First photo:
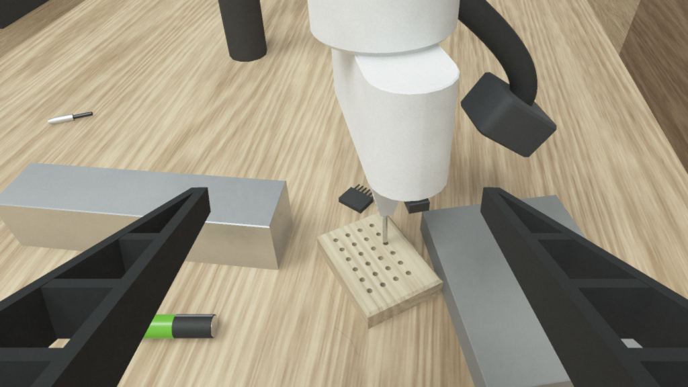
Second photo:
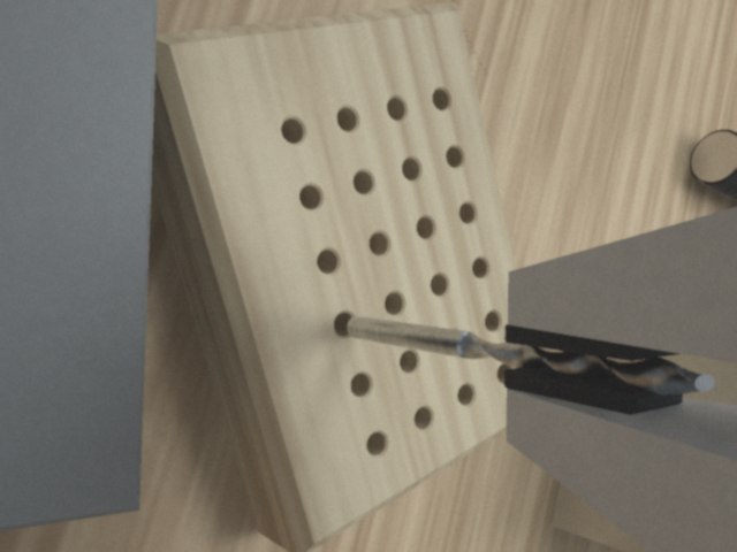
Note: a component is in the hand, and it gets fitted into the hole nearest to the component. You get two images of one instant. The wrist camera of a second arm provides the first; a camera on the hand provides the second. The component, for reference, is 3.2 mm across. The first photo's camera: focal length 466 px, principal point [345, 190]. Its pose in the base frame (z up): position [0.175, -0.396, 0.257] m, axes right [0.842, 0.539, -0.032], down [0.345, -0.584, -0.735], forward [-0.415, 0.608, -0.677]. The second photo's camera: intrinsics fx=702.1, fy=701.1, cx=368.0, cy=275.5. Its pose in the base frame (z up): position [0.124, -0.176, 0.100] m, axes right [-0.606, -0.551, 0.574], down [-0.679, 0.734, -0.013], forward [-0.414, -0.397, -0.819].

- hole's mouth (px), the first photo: [385, 243]
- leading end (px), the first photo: [384, 241]
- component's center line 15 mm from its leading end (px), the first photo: [384, 225]
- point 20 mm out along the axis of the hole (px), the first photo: [386, 222]
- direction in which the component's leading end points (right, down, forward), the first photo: [0.05, 0.76, 0.65]
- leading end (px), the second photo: [355, 326]
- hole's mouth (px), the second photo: [345, 324]
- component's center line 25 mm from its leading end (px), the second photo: [479, 346]
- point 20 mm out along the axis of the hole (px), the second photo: [435, 331]
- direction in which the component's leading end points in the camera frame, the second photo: [-0.59, -0.03, 0.81]
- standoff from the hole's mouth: 2 mm
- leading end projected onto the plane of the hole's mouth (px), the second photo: [348, 326]
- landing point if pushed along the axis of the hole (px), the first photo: [384, 242]
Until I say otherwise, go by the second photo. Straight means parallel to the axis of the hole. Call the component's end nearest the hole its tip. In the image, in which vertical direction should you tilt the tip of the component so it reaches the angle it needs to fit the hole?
Down
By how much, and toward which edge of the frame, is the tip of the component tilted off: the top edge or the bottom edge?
2° toward the top edge
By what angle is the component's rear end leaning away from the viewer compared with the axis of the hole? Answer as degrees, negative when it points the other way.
1
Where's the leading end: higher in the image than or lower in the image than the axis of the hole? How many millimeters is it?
0 mm
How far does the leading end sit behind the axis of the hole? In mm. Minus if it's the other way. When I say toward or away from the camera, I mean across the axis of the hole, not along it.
1
